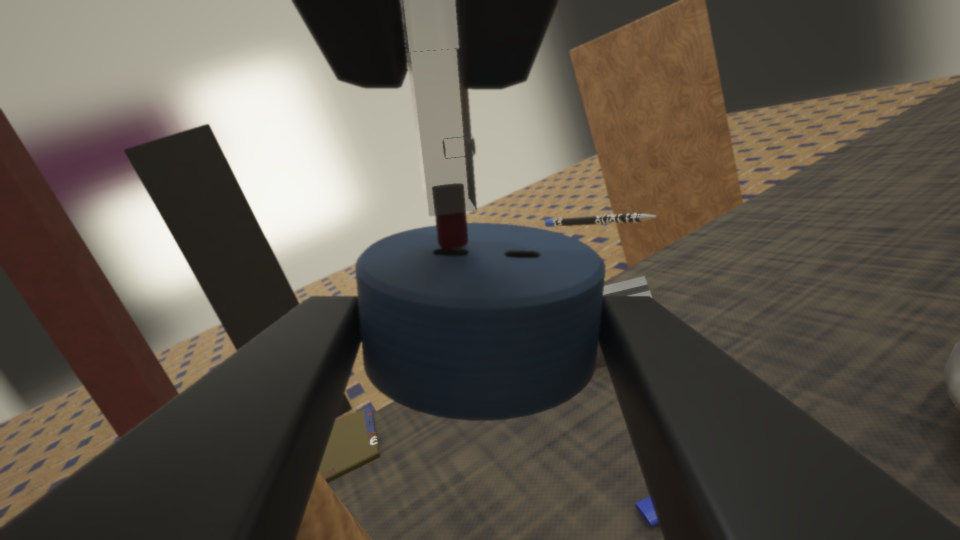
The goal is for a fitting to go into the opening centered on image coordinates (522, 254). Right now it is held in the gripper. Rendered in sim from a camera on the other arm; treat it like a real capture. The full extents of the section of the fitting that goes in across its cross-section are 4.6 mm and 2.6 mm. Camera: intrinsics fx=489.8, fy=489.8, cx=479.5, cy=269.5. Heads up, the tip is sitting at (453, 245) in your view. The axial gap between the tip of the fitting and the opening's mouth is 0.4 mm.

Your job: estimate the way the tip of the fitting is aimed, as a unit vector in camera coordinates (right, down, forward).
[0.07, 0.91, 0.42]
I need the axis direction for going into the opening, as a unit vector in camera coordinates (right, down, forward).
[-0.01, 0.94, 0.34]
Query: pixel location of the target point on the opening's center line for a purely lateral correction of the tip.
(522, 251)
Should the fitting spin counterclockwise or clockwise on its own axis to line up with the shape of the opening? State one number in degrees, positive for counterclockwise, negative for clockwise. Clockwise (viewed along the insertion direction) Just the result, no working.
-15
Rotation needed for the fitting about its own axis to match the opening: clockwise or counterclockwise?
clockwise
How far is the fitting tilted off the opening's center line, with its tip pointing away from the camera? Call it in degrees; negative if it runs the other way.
5
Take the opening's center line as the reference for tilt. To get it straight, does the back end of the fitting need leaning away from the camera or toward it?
Away from the camera
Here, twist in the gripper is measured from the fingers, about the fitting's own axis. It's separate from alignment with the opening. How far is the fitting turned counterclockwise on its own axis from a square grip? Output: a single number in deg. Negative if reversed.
15
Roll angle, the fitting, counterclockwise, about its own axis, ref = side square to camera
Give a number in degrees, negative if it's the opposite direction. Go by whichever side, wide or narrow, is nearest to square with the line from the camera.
7
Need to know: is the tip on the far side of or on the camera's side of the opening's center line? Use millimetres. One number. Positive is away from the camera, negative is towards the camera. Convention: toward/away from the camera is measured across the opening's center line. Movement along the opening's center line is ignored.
2.9
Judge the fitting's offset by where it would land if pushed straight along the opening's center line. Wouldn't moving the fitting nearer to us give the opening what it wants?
Yes
